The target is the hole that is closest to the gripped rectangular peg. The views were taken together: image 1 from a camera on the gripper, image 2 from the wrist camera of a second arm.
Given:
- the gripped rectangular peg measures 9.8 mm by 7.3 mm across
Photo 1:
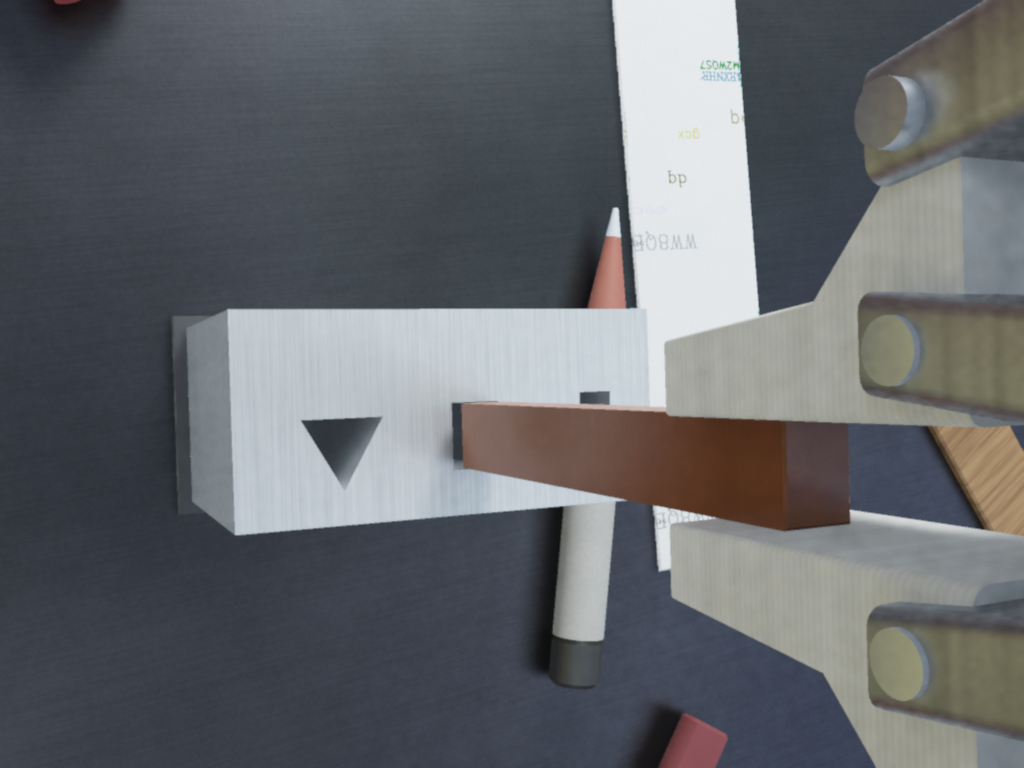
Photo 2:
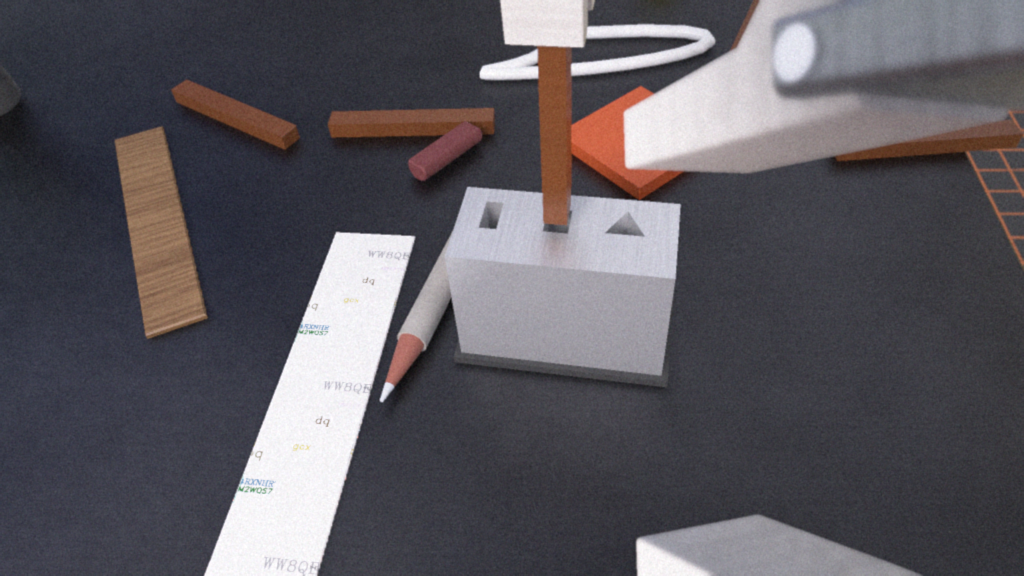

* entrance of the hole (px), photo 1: (476, 435)
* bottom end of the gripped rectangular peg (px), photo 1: (483, 434)
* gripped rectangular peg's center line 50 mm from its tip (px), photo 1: (658, 453)
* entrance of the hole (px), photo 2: (557, 220)
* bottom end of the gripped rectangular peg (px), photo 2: (557, 214)
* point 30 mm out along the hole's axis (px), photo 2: (556, 144)
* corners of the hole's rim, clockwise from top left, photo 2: (547, 208), (572, 210), (567, 233), (542, 231)
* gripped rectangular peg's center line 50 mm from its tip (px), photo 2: (555, 74)
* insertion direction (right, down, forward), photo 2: [0.06, 0.66, 0.75]
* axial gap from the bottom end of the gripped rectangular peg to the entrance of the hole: 3.2 mm
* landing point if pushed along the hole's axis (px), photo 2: (557, 221)
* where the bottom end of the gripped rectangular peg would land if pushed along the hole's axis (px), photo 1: (476, 433)
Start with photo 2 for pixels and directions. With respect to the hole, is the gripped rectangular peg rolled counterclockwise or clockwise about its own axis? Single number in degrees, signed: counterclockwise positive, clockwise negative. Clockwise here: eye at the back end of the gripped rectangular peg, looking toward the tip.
0
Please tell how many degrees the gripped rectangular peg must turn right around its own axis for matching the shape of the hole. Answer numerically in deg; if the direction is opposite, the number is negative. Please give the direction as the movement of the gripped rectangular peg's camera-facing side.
0
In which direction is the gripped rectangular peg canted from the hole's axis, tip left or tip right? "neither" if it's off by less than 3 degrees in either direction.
neither
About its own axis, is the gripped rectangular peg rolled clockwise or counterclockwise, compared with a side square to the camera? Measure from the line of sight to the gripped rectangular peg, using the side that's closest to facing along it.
clockwise
